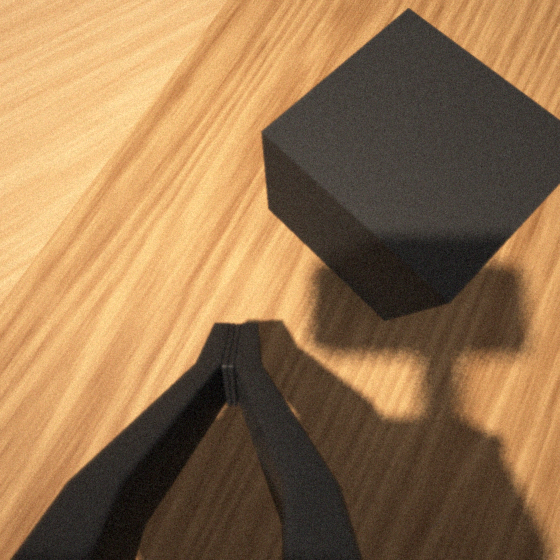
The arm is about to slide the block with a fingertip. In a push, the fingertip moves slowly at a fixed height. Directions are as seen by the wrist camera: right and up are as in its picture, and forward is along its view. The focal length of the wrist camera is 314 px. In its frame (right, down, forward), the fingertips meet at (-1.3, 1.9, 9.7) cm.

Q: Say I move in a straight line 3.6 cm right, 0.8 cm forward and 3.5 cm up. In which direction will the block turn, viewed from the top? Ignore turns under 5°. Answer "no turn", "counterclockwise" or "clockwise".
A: no turn
